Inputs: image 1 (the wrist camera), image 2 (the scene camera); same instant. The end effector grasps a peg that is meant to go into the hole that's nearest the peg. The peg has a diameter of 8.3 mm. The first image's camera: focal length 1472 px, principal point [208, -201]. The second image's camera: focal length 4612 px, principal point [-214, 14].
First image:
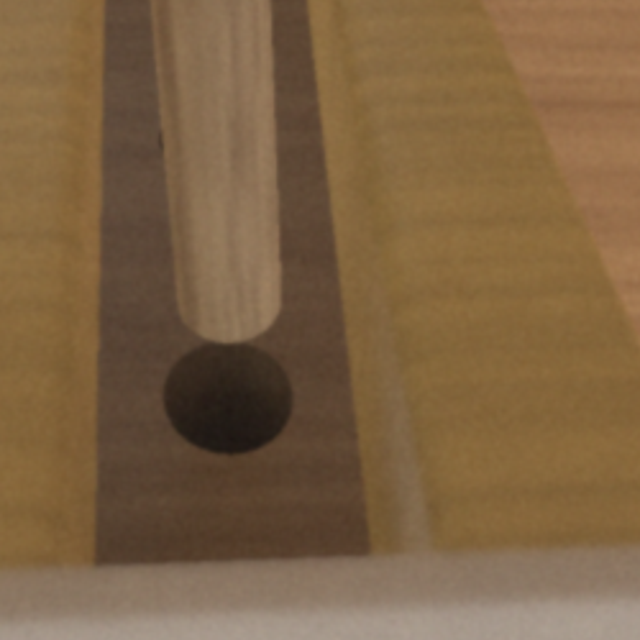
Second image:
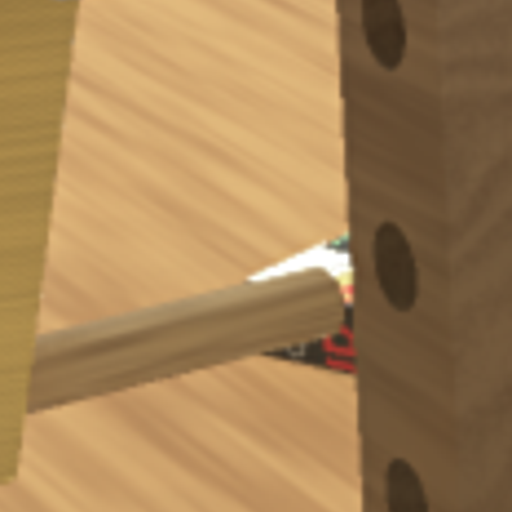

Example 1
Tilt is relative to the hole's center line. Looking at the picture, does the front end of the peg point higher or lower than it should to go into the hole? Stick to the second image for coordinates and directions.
higher

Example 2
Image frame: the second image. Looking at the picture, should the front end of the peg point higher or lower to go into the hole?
lower

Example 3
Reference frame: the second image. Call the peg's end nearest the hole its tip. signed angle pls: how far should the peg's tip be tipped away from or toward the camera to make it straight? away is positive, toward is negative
-4°

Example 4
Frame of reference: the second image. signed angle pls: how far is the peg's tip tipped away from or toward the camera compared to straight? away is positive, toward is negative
+4°

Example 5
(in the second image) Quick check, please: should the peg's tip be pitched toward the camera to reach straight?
Yes

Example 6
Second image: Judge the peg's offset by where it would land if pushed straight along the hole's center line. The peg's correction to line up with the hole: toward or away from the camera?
Toward

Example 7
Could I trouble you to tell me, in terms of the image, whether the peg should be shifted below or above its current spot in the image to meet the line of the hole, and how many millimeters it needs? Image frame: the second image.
Above, 2 mm
